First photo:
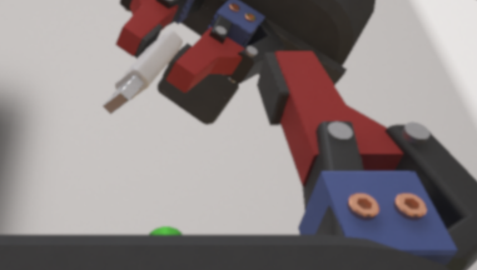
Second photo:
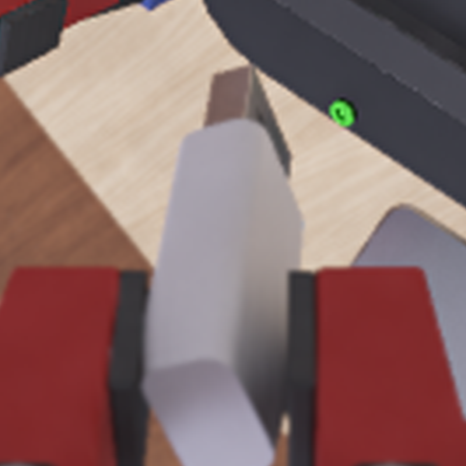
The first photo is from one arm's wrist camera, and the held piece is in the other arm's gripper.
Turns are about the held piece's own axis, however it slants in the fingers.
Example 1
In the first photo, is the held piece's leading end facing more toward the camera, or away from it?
toward

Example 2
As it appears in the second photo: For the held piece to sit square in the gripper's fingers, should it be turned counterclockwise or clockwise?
clockwise

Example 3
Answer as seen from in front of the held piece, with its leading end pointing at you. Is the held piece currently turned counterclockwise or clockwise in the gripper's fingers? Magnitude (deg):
19° clockwise

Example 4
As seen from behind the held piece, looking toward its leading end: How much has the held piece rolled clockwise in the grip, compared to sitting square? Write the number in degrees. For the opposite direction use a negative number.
-19
